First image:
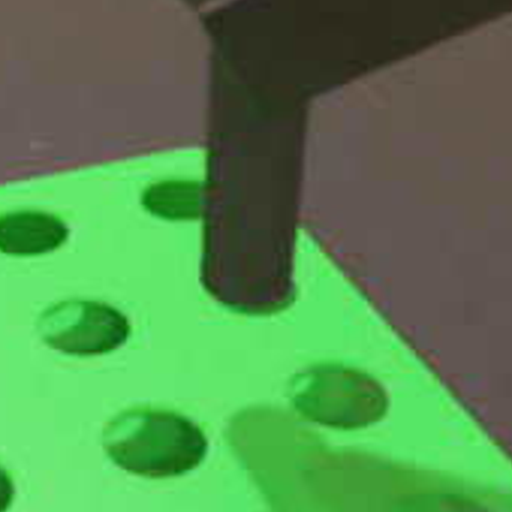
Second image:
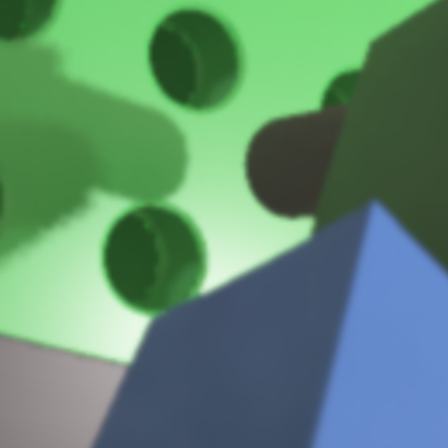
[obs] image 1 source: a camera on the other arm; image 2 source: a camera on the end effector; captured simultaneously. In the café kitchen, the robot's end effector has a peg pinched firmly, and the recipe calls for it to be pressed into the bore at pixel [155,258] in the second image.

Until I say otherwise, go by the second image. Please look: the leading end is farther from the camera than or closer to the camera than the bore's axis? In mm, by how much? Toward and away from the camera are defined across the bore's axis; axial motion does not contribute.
12.9 mm farther
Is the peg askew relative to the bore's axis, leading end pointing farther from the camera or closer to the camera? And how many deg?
0 degrees
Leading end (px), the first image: (245, 279)
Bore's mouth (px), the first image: (340, 394)
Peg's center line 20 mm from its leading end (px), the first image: (252, 186)
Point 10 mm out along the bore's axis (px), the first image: (345, 352)
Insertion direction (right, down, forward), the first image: [0.04, 0.81, 0.58]
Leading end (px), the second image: (289, 167)
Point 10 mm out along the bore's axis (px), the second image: (180, 259)
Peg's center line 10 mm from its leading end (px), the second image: (324, 163)
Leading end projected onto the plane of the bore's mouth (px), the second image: (214, 176)
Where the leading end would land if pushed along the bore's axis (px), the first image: (238, 388)
